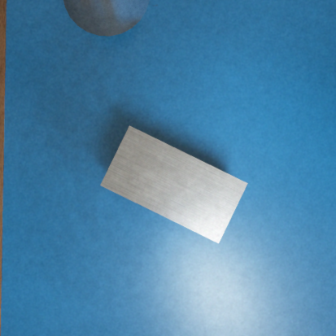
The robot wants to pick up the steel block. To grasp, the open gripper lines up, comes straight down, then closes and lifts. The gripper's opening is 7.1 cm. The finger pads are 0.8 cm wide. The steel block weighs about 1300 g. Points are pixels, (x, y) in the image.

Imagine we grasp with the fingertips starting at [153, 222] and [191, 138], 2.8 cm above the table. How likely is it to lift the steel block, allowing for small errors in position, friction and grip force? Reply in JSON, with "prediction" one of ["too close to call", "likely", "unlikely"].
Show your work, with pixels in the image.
Way in: clear.
The fingers overlap it by 0.6 cm from their tips.
Width at the pads: 4.9 cm
Once gripped, the pads press on it head-on.
Weight: about 1300 g
Center of mass: [172, 181], 0.2 cm horizontally from the middle of where it's gripped
The pads can hold that.
Answer: {"prediction": "likely"}
